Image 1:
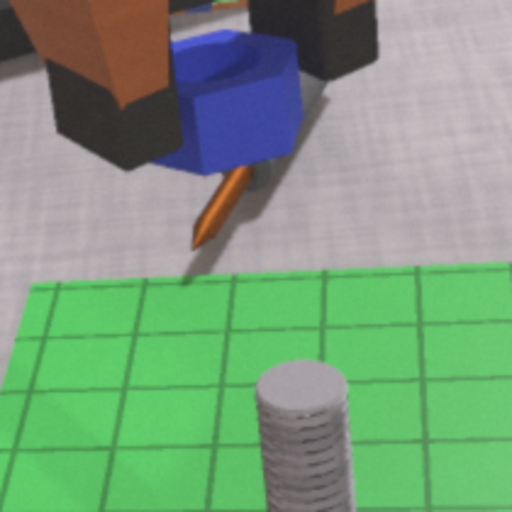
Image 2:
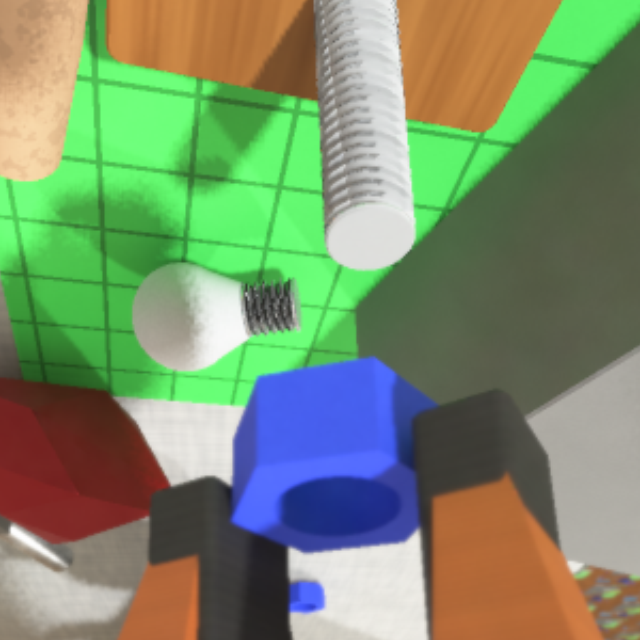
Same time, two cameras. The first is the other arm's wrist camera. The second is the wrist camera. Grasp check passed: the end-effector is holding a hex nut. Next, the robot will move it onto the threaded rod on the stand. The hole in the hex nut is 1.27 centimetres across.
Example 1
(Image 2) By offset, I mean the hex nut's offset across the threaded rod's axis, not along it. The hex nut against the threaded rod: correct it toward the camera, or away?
away
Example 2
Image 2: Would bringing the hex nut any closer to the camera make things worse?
Yes
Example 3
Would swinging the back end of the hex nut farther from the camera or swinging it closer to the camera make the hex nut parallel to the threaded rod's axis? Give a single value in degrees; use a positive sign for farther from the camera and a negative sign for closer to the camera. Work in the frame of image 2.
+4.3
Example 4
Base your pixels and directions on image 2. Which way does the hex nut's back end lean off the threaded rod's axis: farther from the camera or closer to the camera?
Closer
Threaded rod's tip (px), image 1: [300, 384]
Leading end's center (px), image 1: [219, 139]
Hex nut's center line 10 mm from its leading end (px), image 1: [210, 63]
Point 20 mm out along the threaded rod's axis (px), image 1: [288, 250]
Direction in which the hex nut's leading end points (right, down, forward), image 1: [0.17, 0.88, 0.45]
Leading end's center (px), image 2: [334, 421]
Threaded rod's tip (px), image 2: [369, 241]
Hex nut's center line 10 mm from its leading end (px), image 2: [337, 506]
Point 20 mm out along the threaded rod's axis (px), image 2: [378, 377]
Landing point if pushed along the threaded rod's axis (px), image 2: [324, 181]
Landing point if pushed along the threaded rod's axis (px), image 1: [242, 349]
